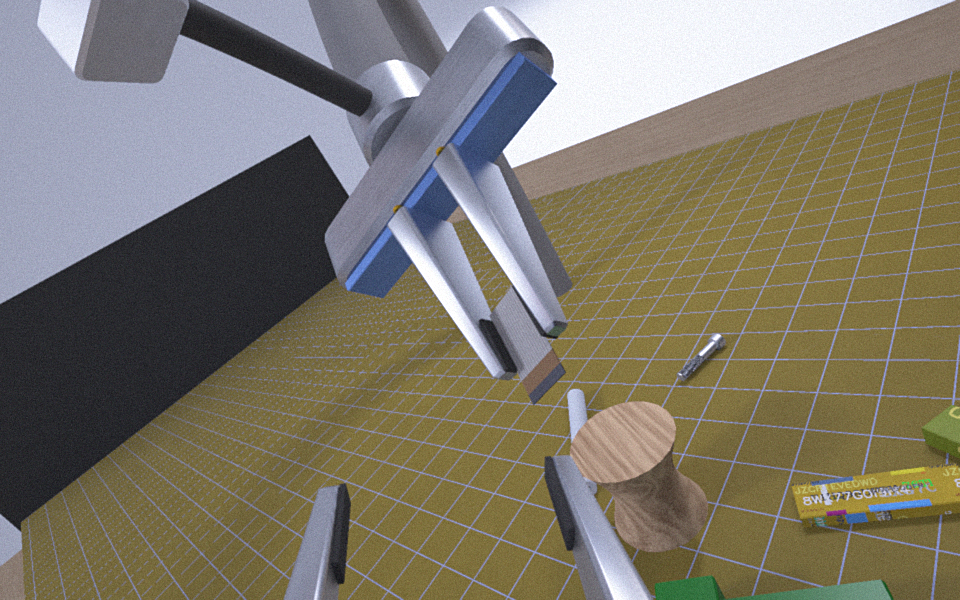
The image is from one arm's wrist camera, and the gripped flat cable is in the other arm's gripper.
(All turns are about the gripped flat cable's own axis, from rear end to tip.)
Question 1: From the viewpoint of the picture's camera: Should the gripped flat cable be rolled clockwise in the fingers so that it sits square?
Yes

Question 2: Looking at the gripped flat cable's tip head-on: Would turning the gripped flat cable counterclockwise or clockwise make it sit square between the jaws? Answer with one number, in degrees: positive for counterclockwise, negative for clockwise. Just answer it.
-11

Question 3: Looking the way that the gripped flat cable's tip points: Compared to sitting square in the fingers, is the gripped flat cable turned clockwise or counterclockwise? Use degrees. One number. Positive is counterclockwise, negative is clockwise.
-11

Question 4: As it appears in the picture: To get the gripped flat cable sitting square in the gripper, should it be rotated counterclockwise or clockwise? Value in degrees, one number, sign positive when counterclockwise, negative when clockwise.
-11
